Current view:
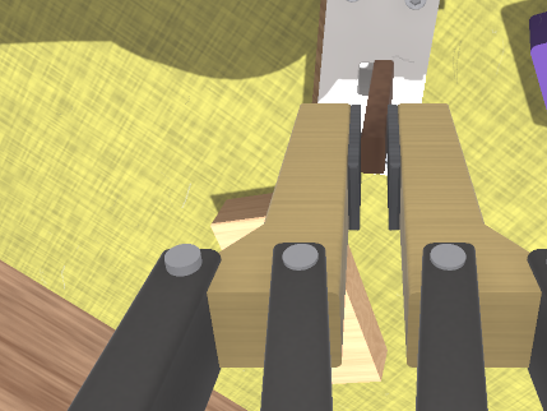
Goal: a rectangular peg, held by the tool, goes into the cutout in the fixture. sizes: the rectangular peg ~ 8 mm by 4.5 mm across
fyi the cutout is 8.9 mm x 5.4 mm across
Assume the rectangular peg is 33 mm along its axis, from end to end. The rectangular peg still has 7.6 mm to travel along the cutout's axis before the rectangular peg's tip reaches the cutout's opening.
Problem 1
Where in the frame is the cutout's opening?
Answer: [369, 80]
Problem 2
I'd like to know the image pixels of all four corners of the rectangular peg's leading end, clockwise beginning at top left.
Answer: [373, 59], [393, 60], [393, 91], [373, 91]
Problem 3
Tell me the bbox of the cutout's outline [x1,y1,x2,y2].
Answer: [356, 62, 382, 97]
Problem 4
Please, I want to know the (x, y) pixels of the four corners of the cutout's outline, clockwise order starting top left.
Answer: [360, 62], [382, 65], [378, 97], [356, 95]
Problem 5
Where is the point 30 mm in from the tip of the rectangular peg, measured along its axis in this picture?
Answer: [374, 145]
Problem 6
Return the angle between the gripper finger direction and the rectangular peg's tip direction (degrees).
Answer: 4 deg
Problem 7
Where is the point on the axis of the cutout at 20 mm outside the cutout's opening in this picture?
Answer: [367, 122]
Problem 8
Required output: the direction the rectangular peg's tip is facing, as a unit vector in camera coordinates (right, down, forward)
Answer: [0.07, -0.51, 0.86]
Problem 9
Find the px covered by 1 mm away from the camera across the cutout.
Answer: 3.7
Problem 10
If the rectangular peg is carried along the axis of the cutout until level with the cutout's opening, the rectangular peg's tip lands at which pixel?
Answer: [383, 61]
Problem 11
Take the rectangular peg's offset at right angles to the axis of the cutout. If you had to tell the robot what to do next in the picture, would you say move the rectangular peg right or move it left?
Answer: I'd say move it left.
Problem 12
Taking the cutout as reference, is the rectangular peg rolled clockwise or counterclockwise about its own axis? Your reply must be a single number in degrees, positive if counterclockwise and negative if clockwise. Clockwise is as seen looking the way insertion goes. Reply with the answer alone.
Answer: +7
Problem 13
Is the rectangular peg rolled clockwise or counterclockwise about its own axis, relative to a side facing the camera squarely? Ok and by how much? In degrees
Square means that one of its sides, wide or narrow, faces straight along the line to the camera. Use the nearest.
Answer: Counterclockwise, 7 deg
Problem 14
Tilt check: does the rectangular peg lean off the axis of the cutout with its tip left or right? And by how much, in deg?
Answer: Right, 3 deg
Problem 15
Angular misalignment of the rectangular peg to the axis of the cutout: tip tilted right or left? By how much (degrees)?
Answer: Right, 3 deg
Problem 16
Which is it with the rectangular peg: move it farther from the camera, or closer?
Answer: Move it farther from the camera, 5.1 mm.
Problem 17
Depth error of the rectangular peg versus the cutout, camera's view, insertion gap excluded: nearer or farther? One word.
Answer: nearer
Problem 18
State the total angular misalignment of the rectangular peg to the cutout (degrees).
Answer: 3 deg
